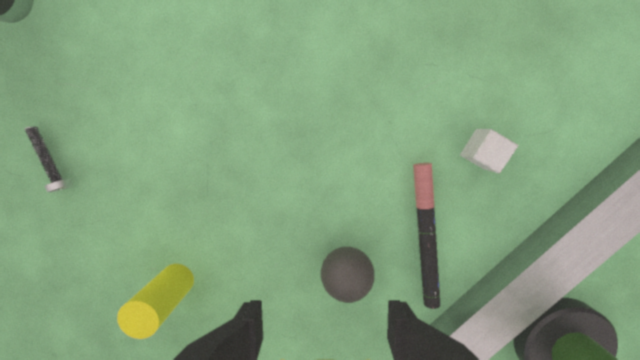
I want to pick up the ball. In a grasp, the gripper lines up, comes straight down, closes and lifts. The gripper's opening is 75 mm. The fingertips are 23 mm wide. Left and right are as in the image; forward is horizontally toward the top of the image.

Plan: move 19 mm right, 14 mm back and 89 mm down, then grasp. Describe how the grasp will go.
It's held firmly, and lifts cleanly.

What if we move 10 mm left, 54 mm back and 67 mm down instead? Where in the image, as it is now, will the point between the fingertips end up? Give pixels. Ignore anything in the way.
(312, 328)

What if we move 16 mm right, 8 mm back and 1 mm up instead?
(350, 333)
